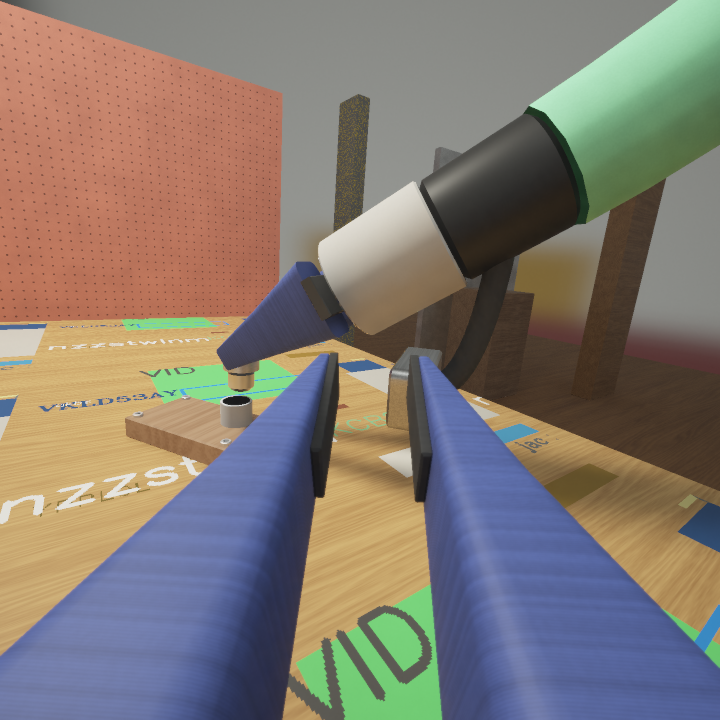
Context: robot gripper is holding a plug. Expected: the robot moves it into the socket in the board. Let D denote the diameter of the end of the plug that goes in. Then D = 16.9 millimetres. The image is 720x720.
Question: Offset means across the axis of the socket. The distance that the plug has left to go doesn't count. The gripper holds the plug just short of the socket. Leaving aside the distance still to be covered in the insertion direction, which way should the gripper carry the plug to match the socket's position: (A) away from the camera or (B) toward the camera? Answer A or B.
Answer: B

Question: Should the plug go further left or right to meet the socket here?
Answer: left

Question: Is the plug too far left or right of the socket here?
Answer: right

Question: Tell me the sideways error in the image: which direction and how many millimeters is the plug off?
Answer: Right, 3.0 mm
